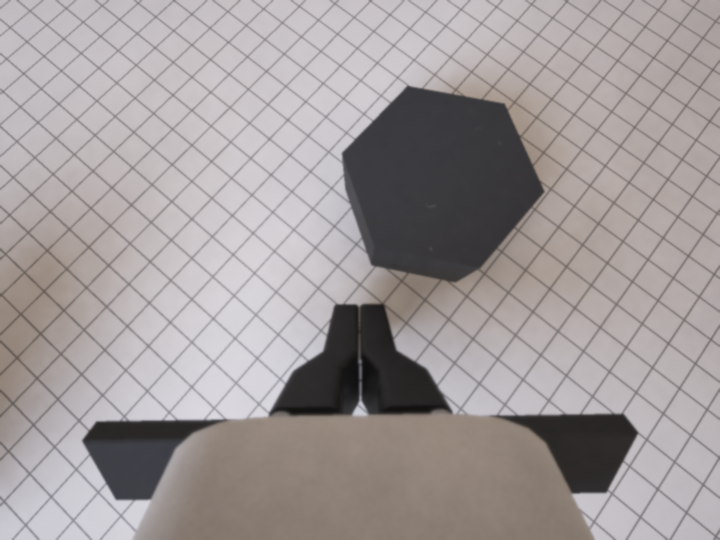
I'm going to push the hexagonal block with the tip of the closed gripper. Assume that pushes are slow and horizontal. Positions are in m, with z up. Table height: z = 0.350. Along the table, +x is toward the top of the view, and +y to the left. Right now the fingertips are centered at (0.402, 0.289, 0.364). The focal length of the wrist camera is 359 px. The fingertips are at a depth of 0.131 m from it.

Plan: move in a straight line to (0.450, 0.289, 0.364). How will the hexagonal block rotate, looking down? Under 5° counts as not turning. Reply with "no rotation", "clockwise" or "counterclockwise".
clockwise

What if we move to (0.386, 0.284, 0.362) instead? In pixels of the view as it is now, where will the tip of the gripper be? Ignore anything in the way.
(375, 372)

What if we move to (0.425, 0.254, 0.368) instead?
(457, 264)
